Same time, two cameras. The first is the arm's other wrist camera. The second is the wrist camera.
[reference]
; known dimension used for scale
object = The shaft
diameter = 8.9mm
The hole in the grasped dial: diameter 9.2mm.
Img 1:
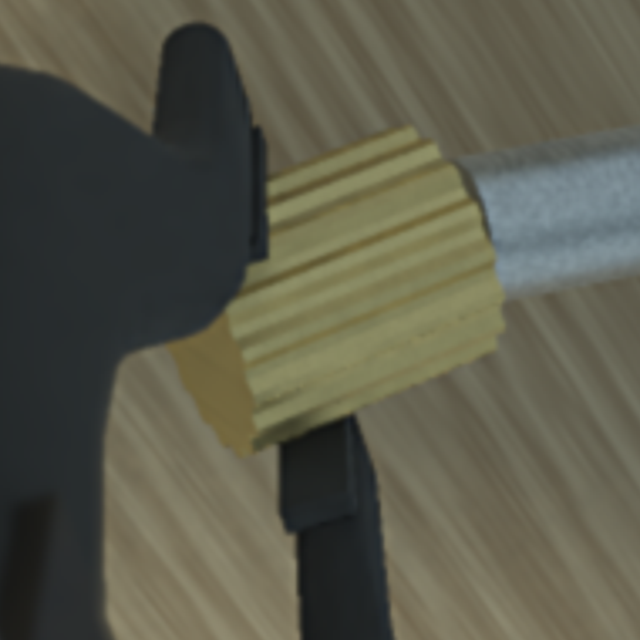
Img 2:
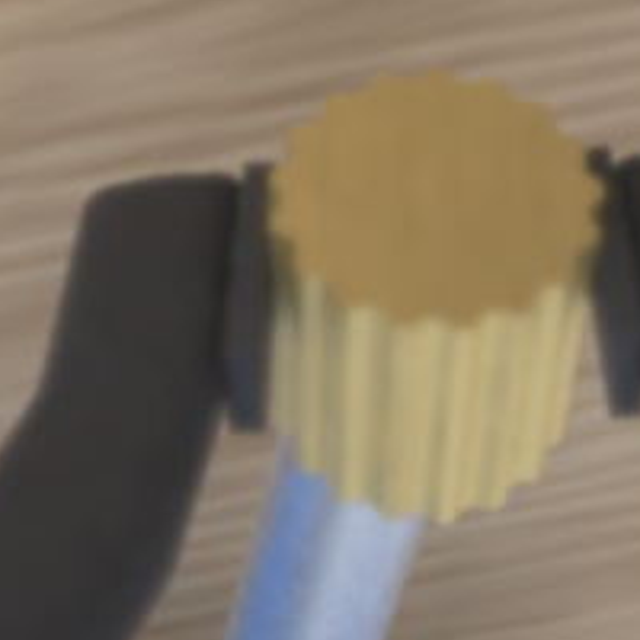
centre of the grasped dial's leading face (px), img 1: [440, 239]
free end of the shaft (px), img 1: [463, 232]
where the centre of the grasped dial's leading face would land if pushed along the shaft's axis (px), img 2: [408, 431]
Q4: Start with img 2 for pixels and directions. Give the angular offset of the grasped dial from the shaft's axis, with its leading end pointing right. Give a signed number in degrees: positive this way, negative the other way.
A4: 7.7
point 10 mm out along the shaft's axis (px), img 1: [305, 263]
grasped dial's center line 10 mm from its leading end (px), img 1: [288, 302]
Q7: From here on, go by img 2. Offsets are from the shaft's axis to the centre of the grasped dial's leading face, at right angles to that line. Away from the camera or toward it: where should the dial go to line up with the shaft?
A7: Away from it
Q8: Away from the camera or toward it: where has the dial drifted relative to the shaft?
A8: Toward it
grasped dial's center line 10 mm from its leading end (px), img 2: [429, 273]
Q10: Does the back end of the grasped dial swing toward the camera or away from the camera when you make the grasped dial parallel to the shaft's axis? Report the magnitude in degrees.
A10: 7.3° away
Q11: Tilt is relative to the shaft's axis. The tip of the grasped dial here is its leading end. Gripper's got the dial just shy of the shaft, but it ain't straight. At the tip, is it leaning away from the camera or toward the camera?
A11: Away
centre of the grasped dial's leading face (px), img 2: [420, 396]
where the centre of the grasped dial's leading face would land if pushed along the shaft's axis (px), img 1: [486, 231]
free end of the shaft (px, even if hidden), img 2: [385, 373]
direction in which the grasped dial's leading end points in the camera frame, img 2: [-0.02, 0.58, 0.81]
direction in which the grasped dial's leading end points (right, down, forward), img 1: [0.88, -0.32, 0.34]
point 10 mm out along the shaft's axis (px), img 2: [426, 241]
